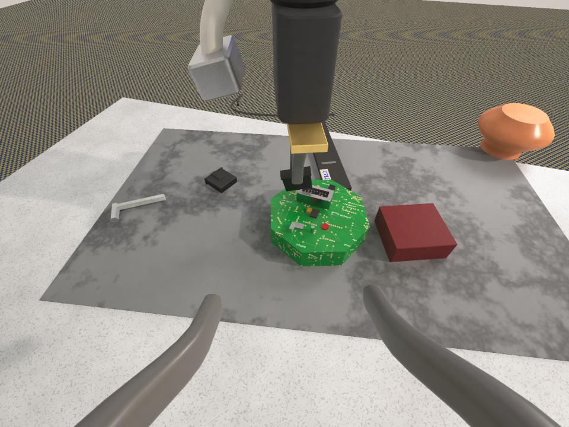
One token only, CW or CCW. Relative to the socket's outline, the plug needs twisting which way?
CW
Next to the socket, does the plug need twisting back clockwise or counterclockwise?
clockwise
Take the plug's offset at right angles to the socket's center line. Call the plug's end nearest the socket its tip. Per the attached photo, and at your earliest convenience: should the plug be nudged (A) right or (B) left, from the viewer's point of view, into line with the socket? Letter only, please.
A
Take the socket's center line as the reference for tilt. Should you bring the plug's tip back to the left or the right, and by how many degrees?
The left, 7°
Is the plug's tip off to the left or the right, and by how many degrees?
The right, 7°
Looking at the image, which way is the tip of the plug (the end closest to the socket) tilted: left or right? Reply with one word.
right
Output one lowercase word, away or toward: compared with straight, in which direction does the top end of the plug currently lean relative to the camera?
toward
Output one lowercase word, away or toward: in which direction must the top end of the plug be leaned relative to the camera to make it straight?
away
